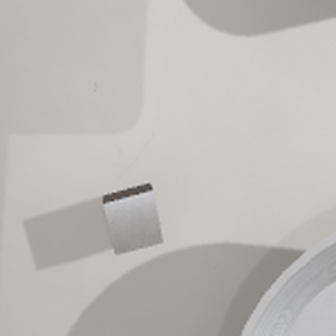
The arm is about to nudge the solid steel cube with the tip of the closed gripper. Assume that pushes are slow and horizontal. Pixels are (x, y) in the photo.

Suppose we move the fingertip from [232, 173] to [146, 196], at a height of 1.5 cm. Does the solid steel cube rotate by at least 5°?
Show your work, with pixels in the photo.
In the photo, it goes mostly left.
The center of mass is at [132, 218].
The push's line passes above the center of mass.
Pushing left, above the center of mass, turns it counterclockwise.
Answer: Yes
